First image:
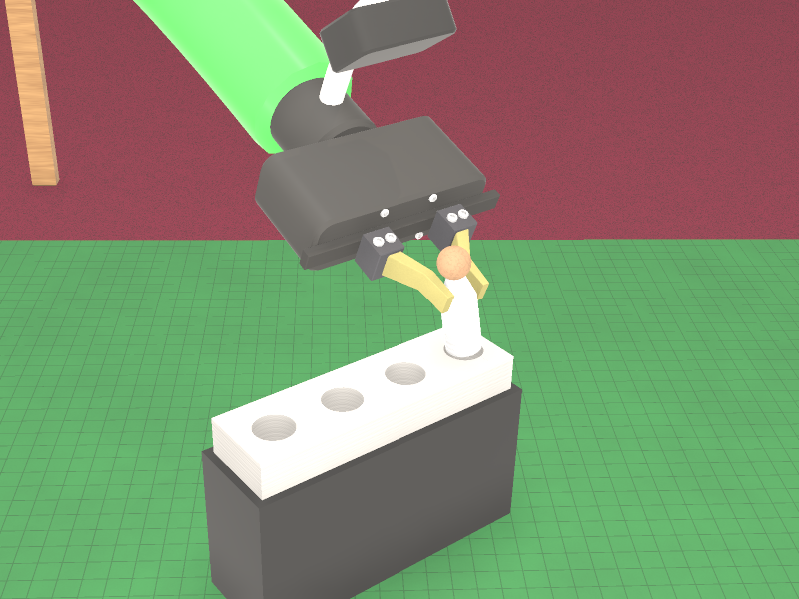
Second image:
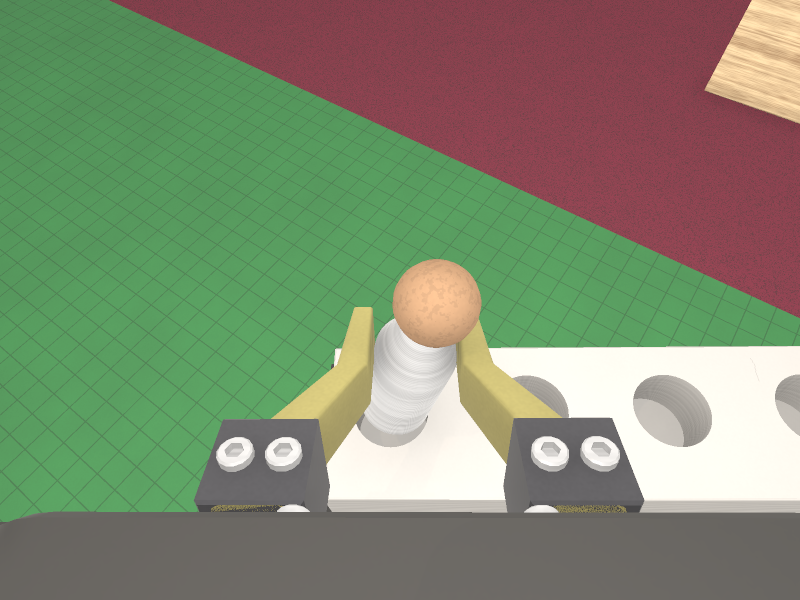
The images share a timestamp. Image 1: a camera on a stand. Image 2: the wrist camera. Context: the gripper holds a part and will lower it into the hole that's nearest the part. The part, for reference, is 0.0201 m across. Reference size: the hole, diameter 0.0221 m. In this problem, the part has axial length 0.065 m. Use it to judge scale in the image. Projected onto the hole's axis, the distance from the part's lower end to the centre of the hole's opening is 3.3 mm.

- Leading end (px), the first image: (464, 346)
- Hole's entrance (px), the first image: (463, 349)
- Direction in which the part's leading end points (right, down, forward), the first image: [0.12, 0.80, 0.58]
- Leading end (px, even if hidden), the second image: (395, 401)
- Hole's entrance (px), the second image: (391, 410)
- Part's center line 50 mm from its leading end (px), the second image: (430, 317)
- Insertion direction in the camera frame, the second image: [0.03, 0.53, 0.85]
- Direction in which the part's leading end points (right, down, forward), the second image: [-0.16, 0.51, 0.84]
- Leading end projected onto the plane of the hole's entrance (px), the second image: (395, 405)
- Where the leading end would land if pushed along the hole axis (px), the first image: (463, 351)
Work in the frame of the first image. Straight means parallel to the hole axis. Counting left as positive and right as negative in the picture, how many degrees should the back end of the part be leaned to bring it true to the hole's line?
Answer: -8.0°
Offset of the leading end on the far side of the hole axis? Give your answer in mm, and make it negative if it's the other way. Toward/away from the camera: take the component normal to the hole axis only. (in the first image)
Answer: -2
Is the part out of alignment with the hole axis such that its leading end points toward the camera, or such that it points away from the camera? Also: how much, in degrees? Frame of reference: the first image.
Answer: Away, 7.1 degrees
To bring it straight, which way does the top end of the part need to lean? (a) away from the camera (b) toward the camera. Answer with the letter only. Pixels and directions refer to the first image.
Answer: a
